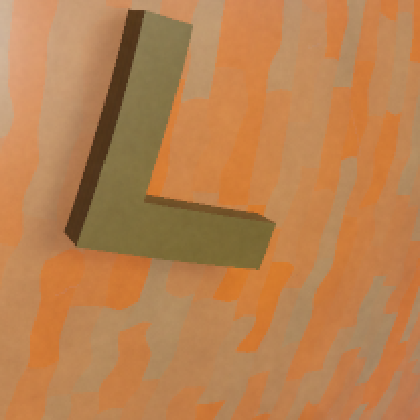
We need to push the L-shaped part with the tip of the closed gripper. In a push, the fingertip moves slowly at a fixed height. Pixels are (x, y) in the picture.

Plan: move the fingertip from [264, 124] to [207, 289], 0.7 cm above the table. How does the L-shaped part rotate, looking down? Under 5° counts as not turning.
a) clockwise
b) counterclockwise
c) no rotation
a

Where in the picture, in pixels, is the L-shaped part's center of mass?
[163, 180]

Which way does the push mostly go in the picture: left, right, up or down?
down
